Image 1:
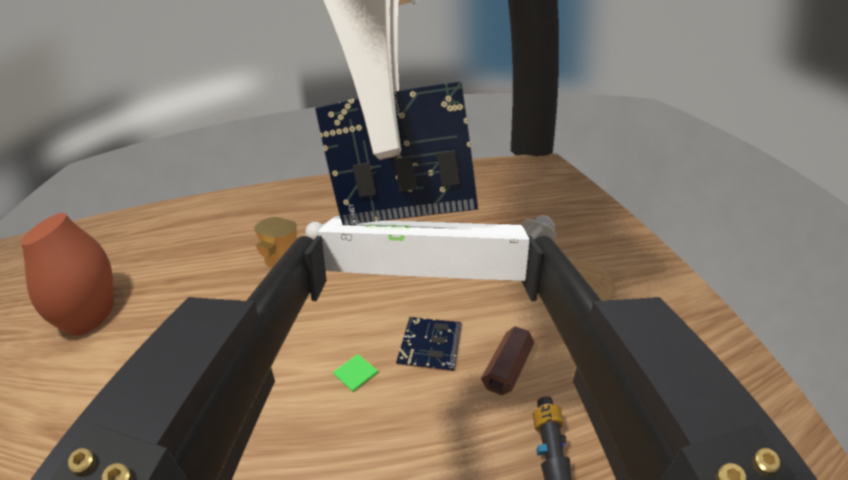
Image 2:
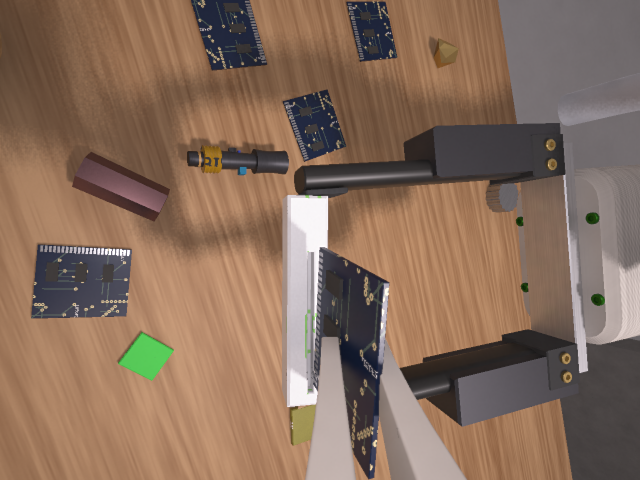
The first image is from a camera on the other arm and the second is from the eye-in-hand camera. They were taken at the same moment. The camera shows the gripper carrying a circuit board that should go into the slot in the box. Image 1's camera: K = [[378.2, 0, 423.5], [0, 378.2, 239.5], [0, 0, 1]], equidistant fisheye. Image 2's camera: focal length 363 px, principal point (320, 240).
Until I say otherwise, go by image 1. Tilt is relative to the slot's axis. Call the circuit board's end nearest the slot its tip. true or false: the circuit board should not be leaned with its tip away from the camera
true
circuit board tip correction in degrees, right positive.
-10
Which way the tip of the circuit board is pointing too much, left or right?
It points too much to the right.
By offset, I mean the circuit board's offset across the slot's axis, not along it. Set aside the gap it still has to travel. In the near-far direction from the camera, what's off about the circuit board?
It's too near the camera.
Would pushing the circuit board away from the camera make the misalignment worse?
No
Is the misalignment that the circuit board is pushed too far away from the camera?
No
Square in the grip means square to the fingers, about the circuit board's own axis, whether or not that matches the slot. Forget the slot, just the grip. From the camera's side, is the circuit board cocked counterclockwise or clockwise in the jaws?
clockwise
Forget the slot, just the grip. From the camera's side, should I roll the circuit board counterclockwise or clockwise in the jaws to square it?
counterclockwise
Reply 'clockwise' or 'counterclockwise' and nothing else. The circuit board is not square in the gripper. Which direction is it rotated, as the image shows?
clockwise
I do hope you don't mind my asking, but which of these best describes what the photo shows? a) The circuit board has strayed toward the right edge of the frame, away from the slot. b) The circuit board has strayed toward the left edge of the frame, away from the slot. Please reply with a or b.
a
